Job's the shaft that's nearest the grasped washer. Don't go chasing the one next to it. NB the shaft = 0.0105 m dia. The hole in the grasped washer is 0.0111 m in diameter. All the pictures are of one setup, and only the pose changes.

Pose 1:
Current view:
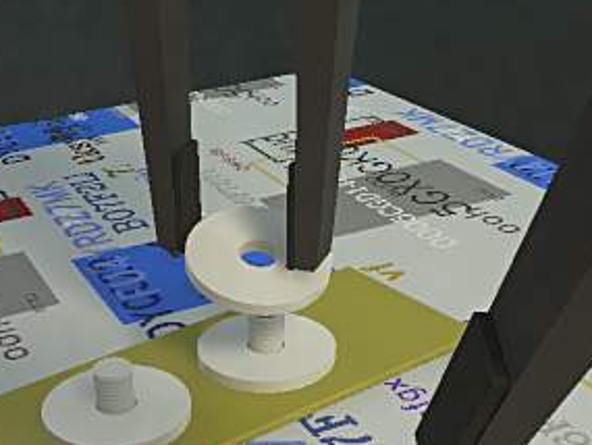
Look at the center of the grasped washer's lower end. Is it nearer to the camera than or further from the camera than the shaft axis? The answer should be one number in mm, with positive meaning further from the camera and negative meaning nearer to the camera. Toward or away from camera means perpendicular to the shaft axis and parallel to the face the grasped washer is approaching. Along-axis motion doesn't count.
0
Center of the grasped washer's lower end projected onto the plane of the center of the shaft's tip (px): [257, 309]

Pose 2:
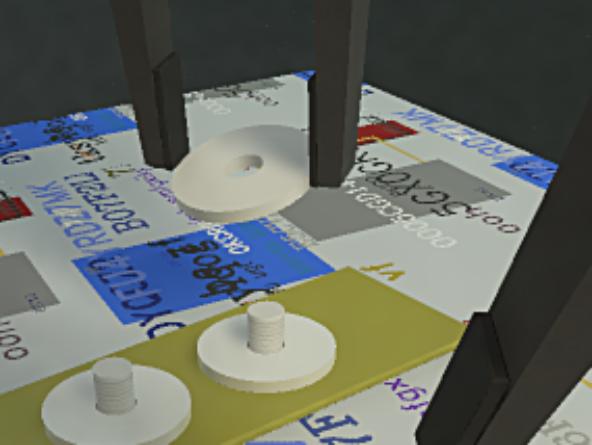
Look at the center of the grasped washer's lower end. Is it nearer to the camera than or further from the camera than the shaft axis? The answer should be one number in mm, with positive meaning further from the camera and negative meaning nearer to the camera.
11
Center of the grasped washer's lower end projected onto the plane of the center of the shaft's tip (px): [247, 292]

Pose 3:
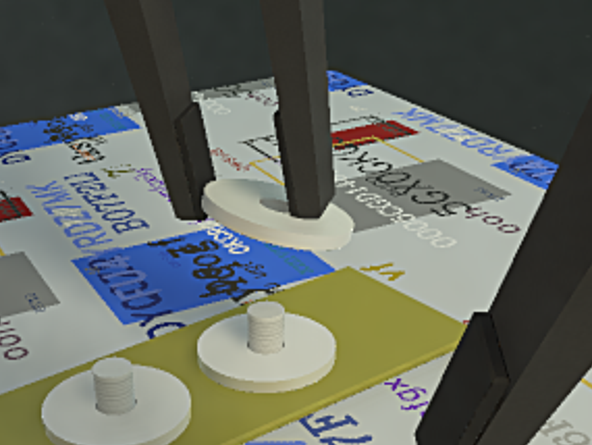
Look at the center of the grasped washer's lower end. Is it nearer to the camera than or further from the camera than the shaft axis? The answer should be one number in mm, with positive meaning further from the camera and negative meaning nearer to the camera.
-3
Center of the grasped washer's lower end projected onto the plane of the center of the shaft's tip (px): [274, 313]

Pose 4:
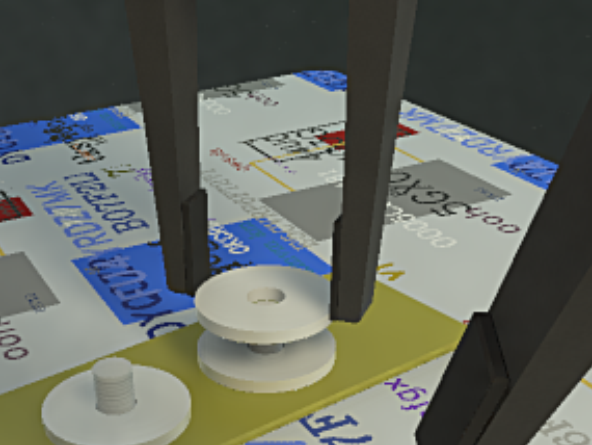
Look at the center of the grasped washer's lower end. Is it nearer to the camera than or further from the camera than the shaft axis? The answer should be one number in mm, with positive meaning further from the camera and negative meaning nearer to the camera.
0
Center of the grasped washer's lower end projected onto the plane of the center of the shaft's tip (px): [265, 309]
